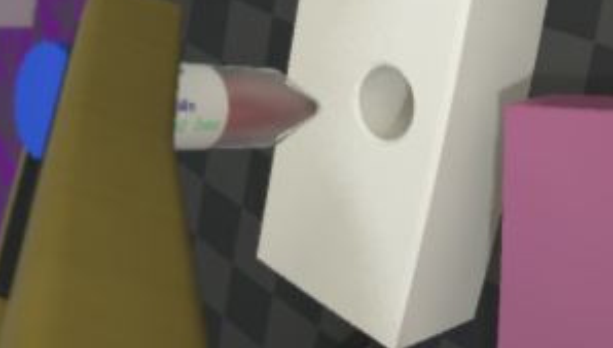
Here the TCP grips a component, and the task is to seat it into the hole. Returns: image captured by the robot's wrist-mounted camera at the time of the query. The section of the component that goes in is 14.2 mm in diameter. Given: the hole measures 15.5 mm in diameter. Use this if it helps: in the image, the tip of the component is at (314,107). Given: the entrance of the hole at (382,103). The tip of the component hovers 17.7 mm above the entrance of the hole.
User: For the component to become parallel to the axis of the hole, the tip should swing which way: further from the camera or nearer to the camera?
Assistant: Nearer
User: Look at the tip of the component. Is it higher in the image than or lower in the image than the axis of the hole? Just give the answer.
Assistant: Higher
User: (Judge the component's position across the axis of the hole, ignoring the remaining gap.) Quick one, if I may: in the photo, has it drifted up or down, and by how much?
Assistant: Up, 1.0 mm
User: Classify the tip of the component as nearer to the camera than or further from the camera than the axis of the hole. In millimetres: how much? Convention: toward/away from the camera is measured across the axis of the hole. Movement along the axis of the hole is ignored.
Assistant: Further, 0.7 mm
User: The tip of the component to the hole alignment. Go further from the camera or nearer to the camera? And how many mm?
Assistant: Nearer, 0.7 mm
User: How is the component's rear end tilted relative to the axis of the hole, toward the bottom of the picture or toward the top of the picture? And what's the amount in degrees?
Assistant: Up, 5°
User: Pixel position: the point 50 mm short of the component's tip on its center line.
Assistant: (94,103)
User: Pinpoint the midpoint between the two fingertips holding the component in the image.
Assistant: (98,83)
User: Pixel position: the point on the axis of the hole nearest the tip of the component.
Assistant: (317,112)
